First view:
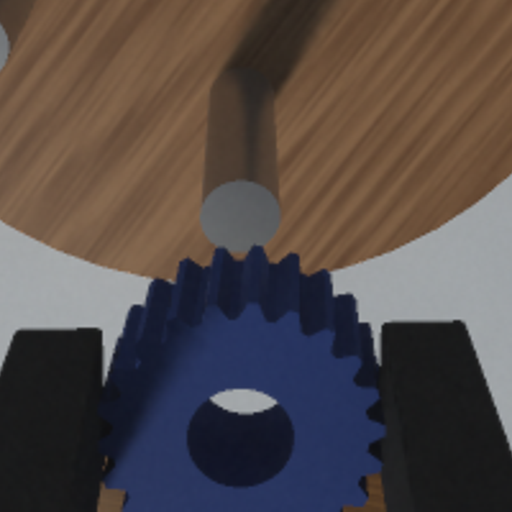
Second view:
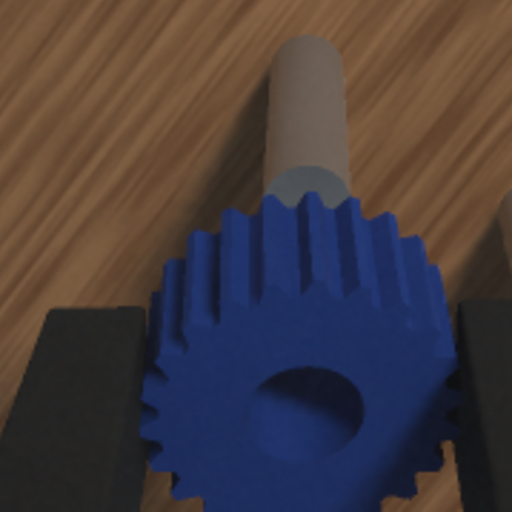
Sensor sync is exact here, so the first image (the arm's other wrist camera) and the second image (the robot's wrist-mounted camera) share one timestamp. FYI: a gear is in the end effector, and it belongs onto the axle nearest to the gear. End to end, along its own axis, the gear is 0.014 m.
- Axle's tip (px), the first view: [240, 217]
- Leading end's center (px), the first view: [246, 368]
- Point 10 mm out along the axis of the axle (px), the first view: [240, 255]
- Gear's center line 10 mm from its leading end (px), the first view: [242, 418]
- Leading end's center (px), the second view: [299, 316]
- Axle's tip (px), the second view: [306, 205]
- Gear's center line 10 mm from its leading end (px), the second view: [302, 387]
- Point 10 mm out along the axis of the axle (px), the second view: [306, 250]
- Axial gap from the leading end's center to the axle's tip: 28 mm
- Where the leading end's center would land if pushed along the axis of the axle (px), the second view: [300, 178]
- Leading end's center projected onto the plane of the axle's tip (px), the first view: [246, 241]
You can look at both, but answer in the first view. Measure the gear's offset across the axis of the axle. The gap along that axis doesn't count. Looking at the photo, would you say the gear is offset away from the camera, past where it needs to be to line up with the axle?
Yes
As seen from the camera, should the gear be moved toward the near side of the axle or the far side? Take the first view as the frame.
near
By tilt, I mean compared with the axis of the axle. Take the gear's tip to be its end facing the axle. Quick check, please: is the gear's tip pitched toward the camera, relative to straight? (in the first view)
No
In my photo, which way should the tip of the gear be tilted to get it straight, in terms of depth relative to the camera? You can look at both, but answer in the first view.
Toward the camera
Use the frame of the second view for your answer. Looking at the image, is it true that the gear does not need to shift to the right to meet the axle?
No
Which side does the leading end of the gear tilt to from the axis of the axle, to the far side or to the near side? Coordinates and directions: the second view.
Near side
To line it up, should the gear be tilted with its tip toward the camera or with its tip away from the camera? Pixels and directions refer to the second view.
Tilt it 5° with its tip away from the camera.
